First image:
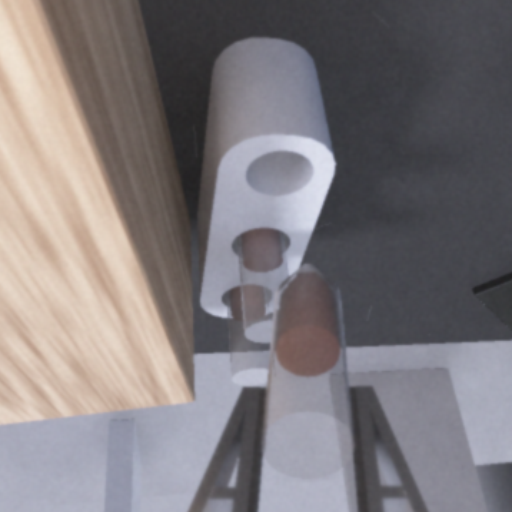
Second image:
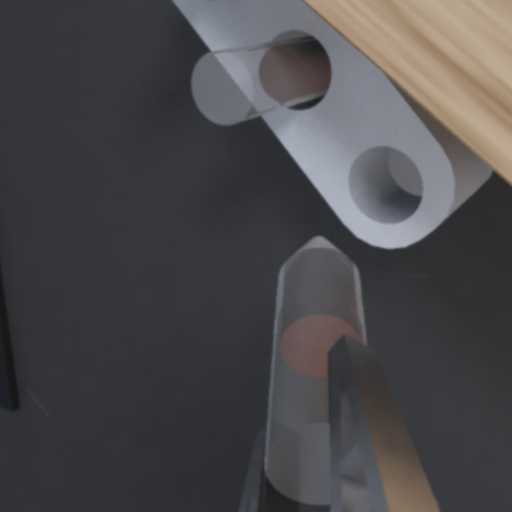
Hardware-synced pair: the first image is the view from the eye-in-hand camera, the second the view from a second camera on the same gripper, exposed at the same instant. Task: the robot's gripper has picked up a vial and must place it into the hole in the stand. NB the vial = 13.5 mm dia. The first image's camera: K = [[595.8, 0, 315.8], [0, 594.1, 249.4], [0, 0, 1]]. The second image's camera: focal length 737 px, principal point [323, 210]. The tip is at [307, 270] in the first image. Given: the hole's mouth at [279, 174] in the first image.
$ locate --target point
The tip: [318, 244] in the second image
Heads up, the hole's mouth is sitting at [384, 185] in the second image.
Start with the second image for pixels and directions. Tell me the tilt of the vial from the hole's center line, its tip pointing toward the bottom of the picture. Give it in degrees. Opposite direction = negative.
-10
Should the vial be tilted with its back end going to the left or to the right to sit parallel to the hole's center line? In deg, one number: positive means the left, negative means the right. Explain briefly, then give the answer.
Tip at [318, 244]
50 mm back along its center line: [321, 461]
If it were straight, that would be at [129, 374]
The difference has a component of 166.1 px to the right
At about 7.33 px/mm, that's 166.1 / 7.33 = 22.7 mm
Its back end leans asin(22.7 / 50) = 27° that way, so its tip points to the left
So: 27
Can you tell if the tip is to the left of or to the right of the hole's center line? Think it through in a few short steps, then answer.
Tip at [318, 244], hole at [384, 185]
Gap along the axis ≈ 29.4 mm
Pushed straight in, it lands at [381, 200]
Its miss has a component of 2.7 px to the left
Scale that way ≈ 4.44 px/mm
Offset = 2.7 / 4.44 = 0.6 mm
So: Left
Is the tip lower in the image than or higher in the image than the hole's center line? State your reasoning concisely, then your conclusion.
Tip at [318, 244], hole at [384, 185]
Gap along the axis ≈ 29.4 mm
Pushed straight in, it lands at [381, 200]
Its miss has a component of 15.6 px toward the bottom of the picture
Scale that way ≈ 4.54 px/mm
Offset = 15.6 / 4.54 = 3.4 mm
So: Lower
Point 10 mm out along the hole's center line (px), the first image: [284, 206]
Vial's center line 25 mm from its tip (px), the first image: [307, 339]
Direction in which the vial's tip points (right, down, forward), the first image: [-0.01, -0.47, 0.88]
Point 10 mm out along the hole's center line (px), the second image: [365, 198]
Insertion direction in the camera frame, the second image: [0.45, -0.28, 0.85]
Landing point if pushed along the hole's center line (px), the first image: [292, 169]
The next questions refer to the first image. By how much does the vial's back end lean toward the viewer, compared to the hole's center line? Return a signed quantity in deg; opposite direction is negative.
29
